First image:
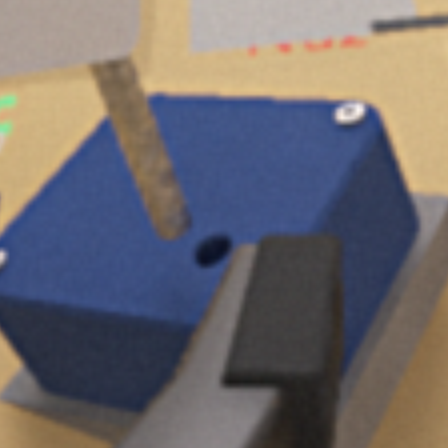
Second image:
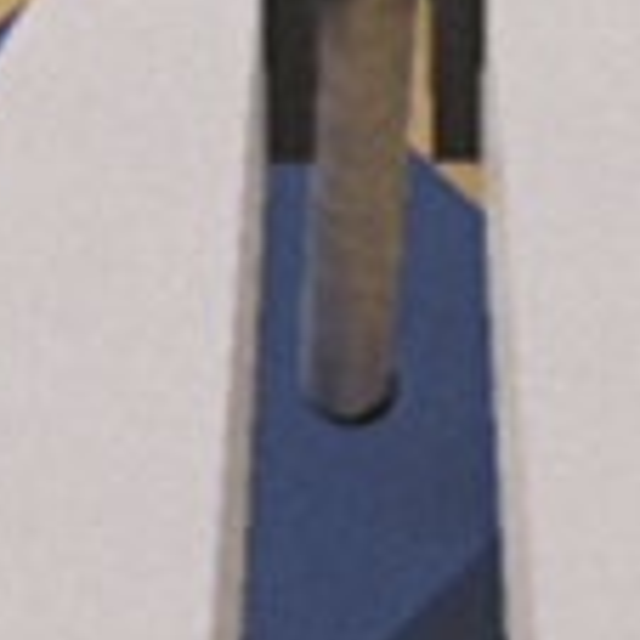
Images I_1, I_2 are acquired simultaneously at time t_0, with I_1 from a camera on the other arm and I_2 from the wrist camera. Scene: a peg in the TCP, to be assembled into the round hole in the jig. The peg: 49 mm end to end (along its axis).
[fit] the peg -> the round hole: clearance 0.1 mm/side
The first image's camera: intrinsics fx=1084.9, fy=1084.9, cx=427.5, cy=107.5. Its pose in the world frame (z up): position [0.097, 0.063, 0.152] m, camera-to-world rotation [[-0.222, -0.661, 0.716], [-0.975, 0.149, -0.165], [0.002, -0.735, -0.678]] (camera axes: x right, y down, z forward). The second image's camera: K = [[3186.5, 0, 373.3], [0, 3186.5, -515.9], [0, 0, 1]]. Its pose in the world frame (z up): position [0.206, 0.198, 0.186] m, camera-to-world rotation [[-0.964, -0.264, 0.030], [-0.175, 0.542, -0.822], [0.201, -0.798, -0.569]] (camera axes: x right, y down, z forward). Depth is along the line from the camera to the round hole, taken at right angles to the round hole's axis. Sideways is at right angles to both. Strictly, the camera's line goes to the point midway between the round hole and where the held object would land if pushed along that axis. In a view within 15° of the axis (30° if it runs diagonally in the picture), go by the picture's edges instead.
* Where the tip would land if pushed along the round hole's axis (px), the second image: (344, 426)
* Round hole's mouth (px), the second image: (354, 380)
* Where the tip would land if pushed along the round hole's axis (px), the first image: (191, 257)
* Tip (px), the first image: (175, 228)
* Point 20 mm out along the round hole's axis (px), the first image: (153, 142)
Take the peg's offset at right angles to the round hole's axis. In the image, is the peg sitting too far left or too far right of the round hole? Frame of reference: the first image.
Left
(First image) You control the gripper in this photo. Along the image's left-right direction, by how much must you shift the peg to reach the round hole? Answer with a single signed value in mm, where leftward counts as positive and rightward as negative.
-2.9 mm
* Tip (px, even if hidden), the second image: (344, 380)
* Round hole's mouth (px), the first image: (211, 250)
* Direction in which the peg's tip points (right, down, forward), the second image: [-0.04, 0.75, 0.66]
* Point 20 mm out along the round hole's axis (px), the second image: (353, 208)
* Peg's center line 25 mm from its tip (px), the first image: (117, 81)
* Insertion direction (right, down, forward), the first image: [0.26, 0.78, 0.58]
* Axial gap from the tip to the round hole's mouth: 5.7 mm
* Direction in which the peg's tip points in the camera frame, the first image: [0.15, 0.80, 0.59]
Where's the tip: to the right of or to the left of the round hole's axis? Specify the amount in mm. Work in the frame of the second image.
Left, 0.6 mm
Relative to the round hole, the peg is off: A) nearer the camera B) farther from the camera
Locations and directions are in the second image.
A
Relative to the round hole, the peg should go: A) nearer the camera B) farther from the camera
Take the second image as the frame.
B
